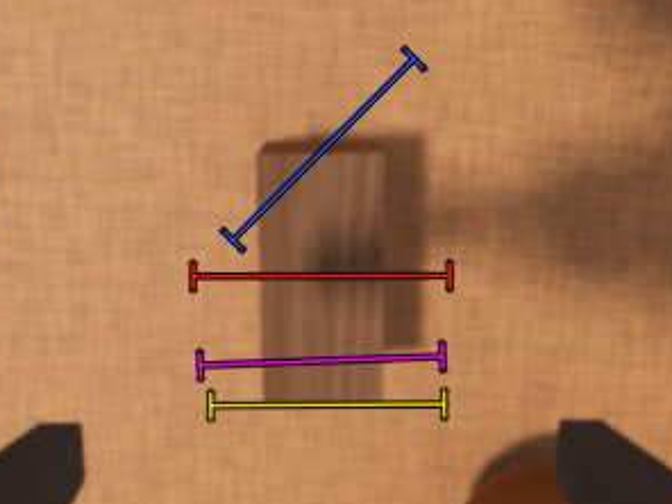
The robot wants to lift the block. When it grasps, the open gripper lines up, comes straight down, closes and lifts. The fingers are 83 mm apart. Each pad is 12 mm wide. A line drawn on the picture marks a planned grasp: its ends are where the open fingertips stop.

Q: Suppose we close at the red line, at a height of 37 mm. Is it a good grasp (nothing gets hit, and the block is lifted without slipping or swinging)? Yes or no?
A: Yes
